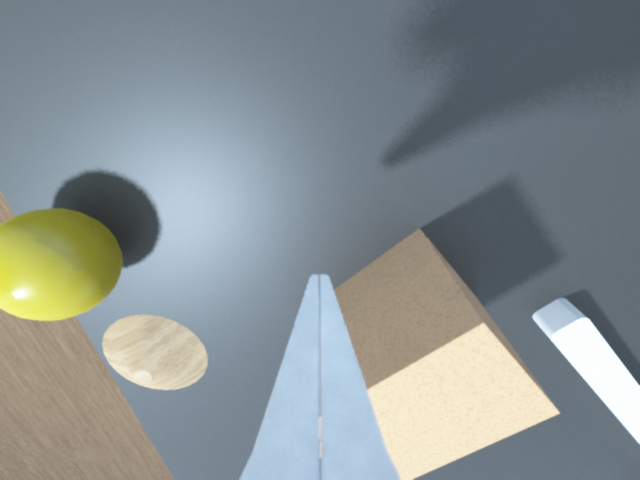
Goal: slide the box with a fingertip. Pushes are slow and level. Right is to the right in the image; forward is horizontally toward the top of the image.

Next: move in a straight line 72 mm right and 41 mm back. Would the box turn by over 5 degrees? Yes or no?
Yes
